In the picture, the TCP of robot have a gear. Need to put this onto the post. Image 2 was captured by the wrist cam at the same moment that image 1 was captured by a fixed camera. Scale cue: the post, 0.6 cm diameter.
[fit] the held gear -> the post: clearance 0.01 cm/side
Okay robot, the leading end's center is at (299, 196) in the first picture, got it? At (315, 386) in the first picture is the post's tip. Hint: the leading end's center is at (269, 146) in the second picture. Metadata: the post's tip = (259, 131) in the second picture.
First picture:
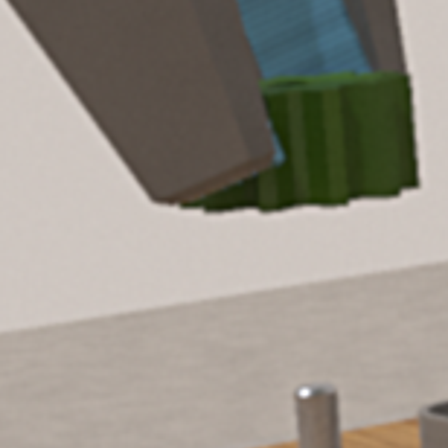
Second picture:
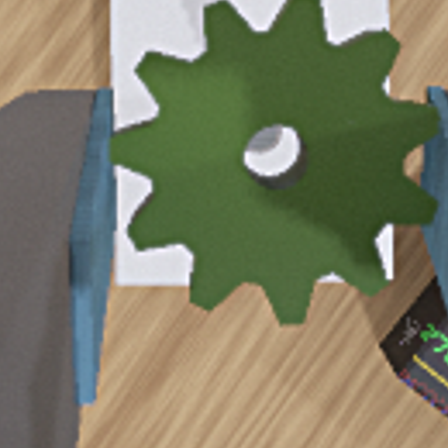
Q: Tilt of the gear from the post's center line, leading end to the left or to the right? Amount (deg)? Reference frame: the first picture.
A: 0 degrees
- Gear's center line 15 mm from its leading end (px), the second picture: (276, 157)
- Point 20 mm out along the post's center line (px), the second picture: (266, 142)
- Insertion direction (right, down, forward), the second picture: [0.00, -0.01, 1.00]
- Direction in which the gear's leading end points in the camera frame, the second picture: [0.00, -0.01, 1.00]
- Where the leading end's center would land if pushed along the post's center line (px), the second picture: (259, 131)
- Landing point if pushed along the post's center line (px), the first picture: (315, 386)
